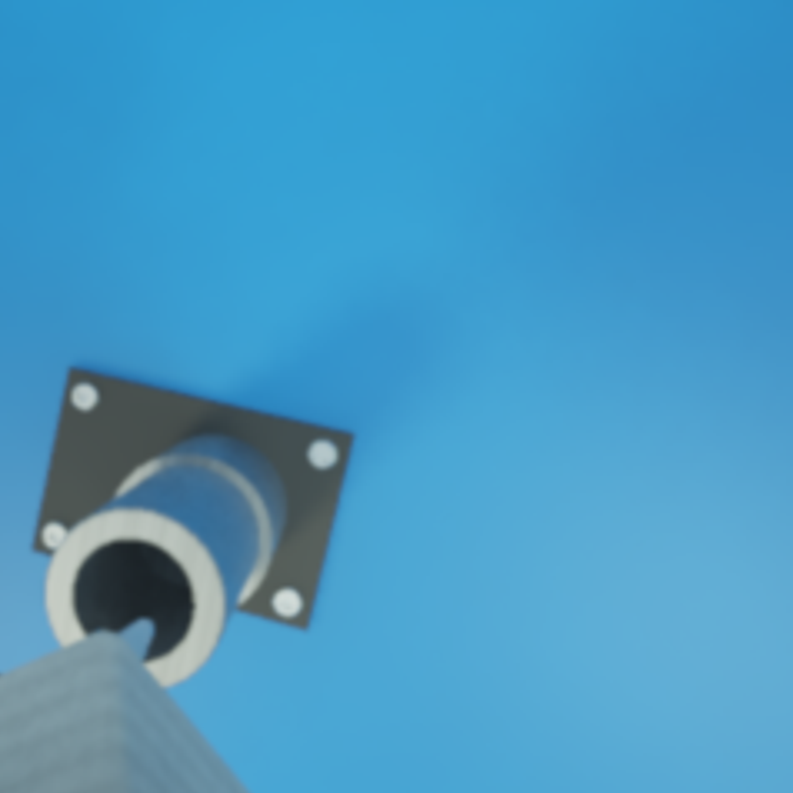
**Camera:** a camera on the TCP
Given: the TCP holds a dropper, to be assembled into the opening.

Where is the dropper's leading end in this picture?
[144, 628]
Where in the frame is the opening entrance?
[132, 600]
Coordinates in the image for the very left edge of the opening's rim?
[71, 595]
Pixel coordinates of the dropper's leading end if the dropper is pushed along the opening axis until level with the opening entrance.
[178, 583]
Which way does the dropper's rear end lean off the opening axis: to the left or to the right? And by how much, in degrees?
Can't tell exactly from this view: probably between 17 deg left and 12 deg right. I'd look again from closer, or from another side.
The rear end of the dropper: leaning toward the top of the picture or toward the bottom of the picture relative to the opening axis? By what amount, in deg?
Can't tell exactly from this view: somewhere between 23 deg up and 6 deg down. A closer look or another angle would help.
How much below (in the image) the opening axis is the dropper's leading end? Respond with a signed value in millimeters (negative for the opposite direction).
-3.1
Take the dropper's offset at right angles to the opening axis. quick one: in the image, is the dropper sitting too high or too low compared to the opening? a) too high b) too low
a
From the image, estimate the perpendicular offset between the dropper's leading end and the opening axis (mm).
7.3
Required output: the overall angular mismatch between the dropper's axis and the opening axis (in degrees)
1
